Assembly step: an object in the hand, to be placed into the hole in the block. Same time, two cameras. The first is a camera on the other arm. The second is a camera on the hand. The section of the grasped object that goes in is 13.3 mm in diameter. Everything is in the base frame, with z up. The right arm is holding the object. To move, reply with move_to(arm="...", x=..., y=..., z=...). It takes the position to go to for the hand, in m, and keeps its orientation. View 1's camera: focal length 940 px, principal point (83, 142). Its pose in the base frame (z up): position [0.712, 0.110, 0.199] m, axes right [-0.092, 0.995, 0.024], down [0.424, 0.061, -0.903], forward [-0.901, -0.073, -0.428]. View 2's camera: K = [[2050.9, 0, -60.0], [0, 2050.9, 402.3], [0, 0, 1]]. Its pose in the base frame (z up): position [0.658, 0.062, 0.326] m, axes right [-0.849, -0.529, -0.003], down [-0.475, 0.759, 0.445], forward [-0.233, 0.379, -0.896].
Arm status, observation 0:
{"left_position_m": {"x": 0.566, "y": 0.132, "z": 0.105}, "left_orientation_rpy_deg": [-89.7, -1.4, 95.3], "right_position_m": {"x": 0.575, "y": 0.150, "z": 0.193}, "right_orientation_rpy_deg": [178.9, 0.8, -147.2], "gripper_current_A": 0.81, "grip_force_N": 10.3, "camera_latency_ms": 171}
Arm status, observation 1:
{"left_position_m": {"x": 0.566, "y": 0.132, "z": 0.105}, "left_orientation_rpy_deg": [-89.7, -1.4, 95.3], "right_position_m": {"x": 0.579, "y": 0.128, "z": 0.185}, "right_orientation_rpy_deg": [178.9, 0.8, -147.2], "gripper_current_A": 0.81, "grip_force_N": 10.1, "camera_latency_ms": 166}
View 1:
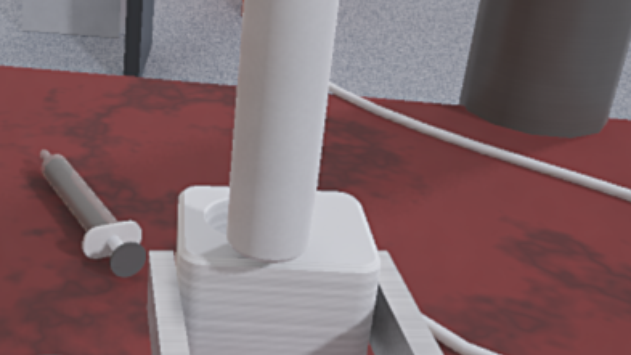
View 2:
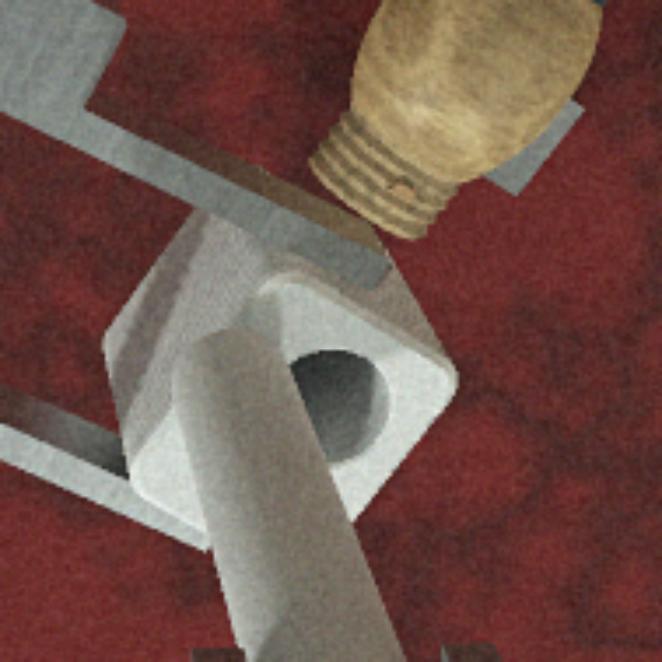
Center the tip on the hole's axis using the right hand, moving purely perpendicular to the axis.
move_to(arm="right", x=0.566, y=0.126, z=0.185)
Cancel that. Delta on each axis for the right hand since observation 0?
{"x": 0.004, "y": -0.022, "z": -0.008}
